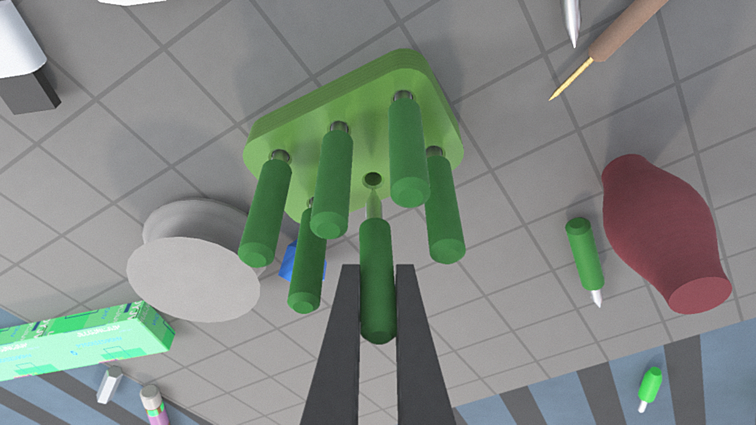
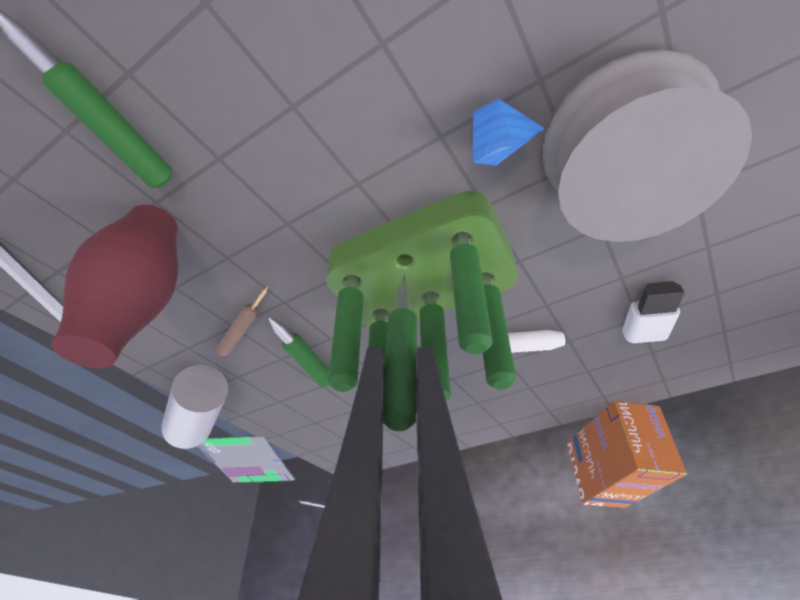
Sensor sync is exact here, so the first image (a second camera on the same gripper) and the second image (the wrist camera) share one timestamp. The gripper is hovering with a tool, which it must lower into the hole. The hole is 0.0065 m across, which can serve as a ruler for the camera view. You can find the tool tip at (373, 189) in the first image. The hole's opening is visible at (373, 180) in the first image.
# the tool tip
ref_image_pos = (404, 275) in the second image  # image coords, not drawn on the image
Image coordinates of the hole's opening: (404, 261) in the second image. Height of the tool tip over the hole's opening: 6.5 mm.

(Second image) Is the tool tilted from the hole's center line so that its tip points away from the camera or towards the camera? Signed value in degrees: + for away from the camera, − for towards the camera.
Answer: 0
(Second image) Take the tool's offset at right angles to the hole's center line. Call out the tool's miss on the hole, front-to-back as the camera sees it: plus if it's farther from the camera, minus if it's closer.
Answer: +1.2 mm
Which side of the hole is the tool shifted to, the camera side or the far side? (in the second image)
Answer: The far side, 1.2 mm.
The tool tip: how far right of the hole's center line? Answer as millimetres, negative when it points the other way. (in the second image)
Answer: -0.1
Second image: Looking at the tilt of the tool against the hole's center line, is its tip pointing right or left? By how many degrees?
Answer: right, 2°
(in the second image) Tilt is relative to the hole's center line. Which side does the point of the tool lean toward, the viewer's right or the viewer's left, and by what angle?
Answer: The viewer's right, 2°
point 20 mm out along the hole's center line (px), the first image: (372, 216)
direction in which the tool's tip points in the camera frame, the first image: [-0.03, -0.67, 0.74]
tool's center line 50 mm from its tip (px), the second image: (399, 389)
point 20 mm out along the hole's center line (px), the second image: (404, 300)
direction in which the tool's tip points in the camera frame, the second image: [0.03, -0.75, 0.66]
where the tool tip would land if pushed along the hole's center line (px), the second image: (404, 264)
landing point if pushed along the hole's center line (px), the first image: (373, 177)
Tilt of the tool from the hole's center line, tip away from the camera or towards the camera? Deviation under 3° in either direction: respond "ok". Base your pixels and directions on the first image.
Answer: ok
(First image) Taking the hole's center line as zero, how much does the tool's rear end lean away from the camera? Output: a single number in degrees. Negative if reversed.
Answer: 0
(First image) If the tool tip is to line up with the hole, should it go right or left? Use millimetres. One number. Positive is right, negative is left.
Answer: 0.0
